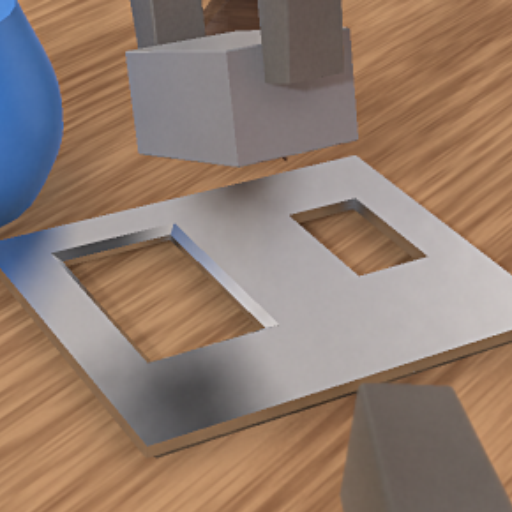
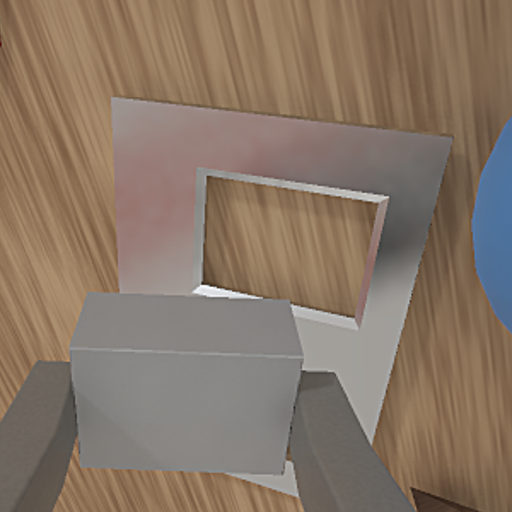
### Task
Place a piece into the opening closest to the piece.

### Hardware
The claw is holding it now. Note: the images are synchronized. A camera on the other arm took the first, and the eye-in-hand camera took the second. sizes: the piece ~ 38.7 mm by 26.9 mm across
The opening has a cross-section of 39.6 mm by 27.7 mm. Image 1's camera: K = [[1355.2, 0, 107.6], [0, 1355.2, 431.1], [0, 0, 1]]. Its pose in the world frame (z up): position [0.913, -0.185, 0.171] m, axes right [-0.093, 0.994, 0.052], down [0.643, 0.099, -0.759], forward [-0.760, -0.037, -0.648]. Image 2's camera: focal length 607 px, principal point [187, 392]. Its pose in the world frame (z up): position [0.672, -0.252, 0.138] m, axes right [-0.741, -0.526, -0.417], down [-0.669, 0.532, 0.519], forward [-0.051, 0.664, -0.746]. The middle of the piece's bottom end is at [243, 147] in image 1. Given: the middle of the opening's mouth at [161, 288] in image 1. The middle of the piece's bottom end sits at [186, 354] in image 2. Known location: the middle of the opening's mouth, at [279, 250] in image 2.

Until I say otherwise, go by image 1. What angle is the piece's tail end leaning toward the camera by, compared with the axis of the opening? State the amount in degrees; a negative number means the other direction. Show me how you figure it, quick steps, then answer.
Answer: If it were straight, the piece would be seen about 62° from end-on
It's seen about 82° from end-on
Its tail end leans 82 - 62 = 20° away from the camera, so its leading end points toward the camera
So: -20

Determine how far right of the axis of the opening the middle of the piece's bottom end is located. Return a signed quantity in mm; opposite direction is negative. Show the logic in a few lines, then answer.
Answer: Leading end at [243, 147], opening at [161, 288]
Gap along the axis ≈ 34.9 mm
Pushed straight in, it lands at [224, 293]
Its miss has a component of 63.2 px right
Scale that way ≈ 4.67 px/mm
Offset = 63.2 / 4.67 = 13.5 mm
So: 13.5

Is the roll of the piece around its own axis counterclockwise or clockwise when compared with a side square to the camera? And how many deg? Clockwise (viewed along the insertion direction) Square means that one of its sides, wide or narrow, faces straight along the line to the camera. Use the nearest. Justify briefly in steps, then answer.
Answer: Across its leading end, its midline runs from [185, 160] to [300, 135]
Square to the camera, that would run from [176, 156] to [312, 139]
So it's rolled about 31° counterclockwise
So: counterclockwise, 31°
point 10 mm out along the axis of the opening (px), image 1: [165, 248]
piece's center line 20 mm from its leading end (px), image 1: [232, 43]
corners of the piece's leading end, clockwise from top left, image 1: [138, 154], [248, 130], [358, 140], [238, 167]
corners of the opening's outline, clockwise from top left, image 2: [203, 176], [377, 204], [352, 321], [199, 286]
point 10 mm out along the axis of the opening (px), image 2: [265, 265]
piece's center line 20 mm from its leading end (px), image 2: [184, 414]
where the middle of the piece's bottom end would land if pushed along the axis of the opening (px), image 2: [245, 287]

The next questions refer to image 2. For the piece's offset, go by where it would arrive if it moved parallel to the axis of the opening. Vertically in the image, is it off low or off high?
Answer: Low
